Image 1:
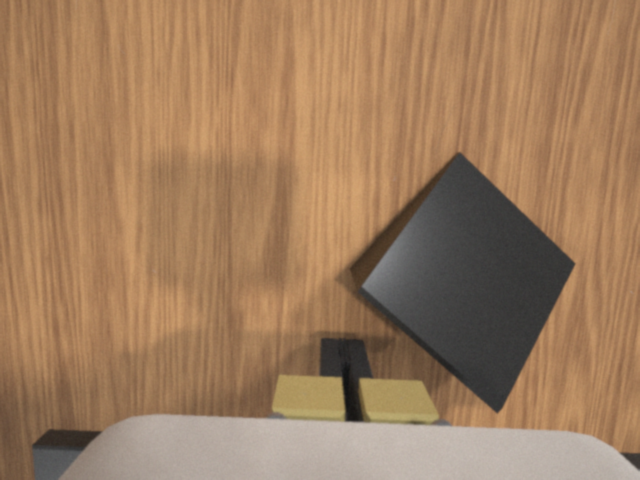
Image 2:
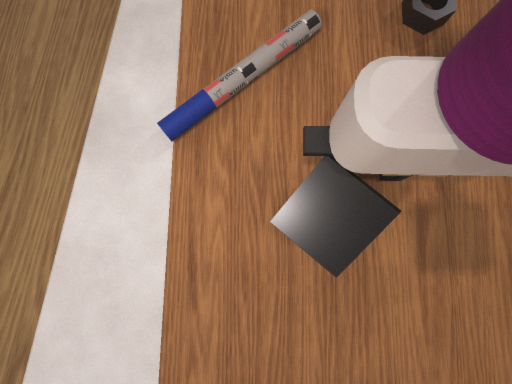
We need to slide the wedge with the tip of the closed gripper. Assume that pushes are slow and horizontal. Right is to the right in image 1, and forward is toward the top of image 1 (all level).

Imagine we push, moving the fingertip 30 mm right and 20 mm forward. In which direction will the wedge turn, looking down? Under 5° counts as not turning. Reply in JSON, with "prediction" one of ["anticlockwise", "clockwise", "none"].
{"prediction": "none"}

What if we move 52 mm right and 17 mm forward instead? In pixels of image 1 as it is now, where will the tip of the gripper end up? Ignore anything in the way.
(490, 319)
